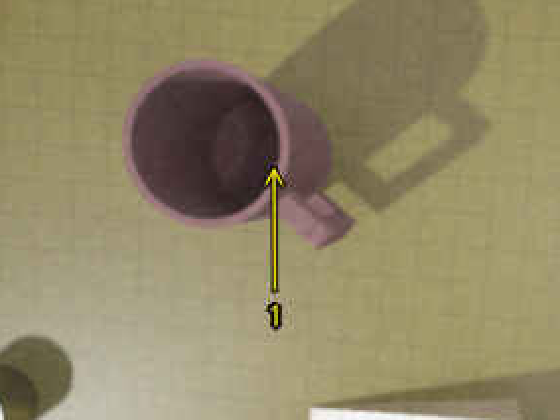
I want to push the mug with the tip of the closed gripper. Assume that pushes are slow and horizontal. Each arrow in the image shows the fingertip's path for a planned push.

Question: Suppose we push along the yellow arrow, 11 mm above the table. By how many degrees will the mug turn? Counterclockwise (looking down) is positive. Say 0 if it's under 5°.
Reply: 0
